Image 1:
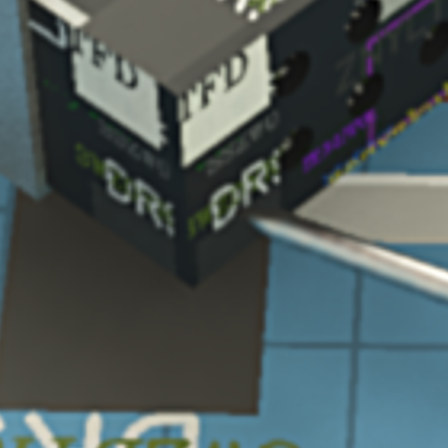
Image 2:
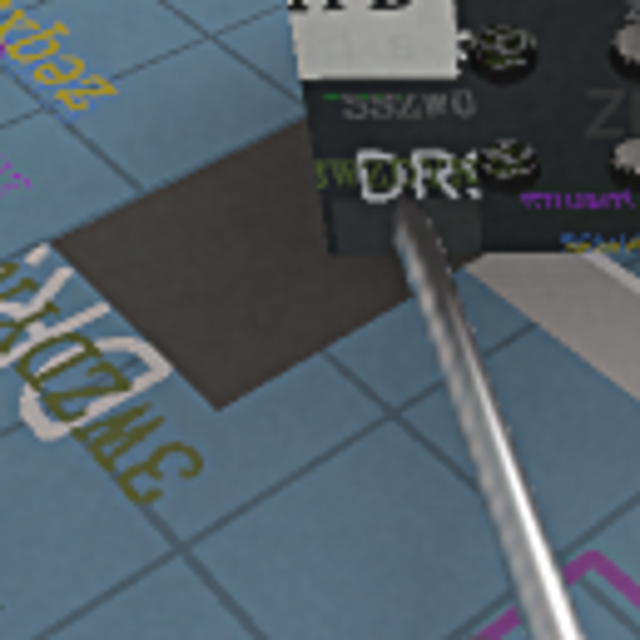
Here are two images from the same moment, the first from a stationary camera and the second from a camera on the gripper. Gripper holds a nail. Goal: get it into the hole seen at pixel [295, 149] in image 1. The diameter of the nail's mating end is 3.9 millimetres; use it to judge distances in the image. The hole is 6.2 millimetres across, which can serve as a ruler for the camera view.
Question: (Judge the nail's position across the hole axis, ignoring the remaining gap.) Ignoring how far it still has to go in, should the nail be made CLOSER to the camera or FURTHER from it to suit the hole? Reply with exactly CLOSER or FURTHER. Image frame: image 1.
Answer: FURTHER
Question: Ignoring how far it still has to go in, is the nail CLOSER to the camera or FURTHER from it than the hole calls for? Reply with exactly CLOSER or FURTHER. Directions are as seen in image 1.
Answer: CLOSER
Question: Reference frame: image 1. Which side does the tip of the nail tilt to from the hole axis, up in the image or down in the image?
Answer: Down
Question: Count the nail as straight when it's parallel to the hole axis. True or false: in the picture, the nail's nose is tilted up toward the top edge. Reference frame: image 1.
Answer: False
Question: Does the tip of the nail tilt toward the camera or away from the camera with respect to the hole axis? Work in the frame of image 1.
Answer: Toward
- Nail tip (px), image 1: [237, 209]
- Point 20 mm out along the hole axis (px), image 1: [419, 232]
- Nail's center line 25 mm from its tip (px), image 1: [427, 280]
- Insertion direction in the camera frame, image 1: [-0.72, -0.52, 0.46]
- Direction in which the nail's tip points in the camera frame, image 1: [-0.88, -0.35, 0.32]
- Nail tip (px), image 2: [400, 194]
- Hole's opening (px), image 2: [507, 169]
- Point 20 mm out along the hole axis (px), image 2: [504, 319]
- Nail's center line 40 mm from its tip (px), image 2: [516, 523]
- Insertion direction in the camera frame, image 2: [-0.02, -0.68, 0.74]
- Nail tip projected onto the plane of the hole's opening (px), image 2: [400, 192]
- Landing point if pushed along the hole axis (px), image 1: [235, 208]
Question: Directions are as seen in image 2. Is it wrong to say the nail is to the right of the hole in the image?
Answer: Yes
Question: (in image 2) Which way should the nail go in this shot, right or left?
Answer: It should go right.
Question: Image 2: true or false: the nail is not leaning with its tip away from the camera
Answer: false
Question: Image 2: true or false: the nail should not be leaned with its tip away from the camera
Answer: true
